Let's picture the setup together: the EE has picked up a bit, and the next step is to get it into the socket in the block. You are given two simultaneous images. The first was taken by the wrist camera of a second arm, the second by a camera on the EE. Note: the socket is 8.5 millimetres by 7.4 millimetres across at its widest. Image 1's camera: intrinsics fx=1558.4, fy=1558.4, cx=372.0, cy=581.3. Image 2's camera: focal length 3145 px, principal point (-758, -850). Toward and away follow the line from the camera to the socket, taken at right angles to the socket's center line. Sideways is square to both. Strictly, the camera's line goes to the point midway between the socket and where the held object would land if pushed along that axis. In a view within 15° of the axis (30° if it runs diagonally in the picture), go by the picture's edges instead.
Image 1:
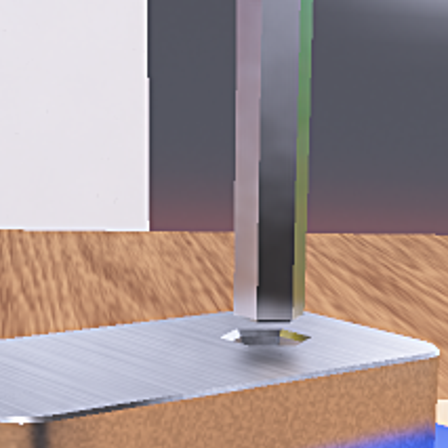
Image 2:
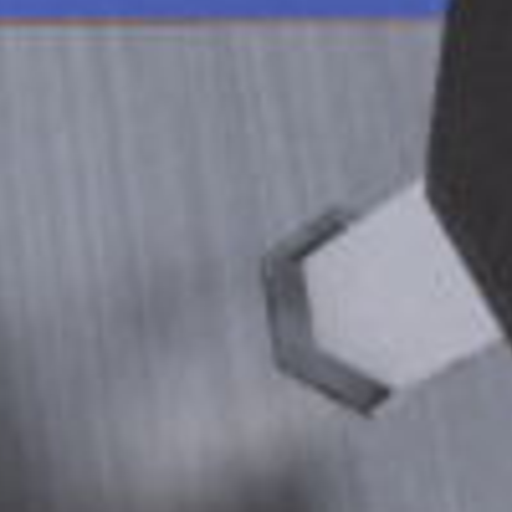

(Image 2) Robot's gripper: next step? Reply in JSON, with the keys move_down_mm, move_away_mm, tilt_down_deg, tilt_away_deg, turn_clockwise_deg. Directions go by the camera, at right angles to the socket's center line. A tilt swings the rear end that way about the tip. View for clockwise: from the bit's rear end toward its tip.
{"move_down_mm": -0.2, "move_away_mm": -0.2, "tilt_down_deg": 0, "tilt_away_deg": 0, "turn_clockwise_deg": 0}
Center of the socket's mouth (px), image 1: (266, 337)
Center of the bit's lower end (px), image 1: (269, 317)
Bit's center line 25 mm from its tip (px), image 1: (273, 73)
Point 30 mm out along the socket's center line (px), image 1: (271, 42)
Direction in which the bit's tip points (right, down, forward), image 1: [-0.04, 0.94, 0.35]
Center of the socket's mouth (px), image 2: (358, 312)
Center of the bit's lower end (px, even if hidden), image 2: (378, 305)
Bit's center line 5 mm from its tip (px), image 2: (412, 284)
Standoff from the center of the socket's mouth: 2.1 mm
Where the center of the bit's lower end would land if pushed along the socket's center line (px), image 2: (364, 313)
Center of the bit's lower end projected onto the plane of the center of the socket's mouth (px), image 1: (268, 337)
